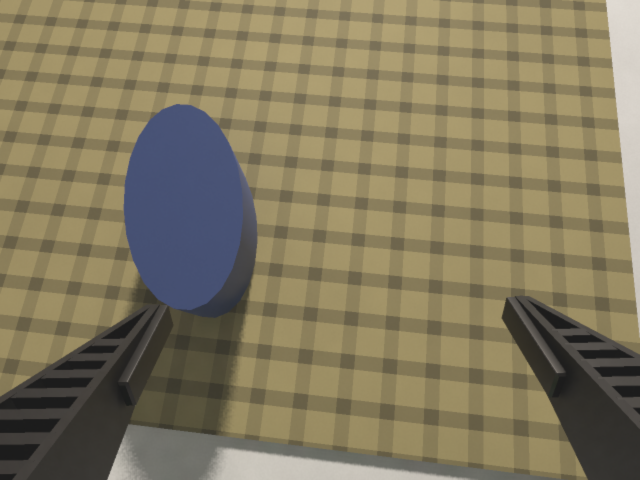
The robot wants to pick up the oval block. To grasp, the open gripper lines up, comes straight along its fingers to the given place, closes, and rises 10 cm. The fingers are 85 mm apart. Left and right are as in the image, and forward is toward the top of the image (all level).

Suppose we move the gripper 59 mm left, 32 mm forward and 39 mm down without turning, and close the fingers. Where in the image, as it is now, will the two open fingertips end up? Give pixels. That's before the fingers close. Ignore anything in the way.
[63, 238] and [289, 232]

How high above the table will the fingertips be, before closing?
37 mm

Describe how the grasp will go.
The fingers miss it, and close on air.

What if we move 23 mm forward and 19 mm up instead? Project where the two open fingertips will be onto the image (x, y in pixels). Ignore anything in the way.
[150, 206] and [525, 196]

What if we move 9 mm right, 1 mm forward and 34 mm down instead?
[237, 320] and [488, 314]

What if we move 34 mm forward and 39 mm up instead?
[113, 111] and [566, 97]
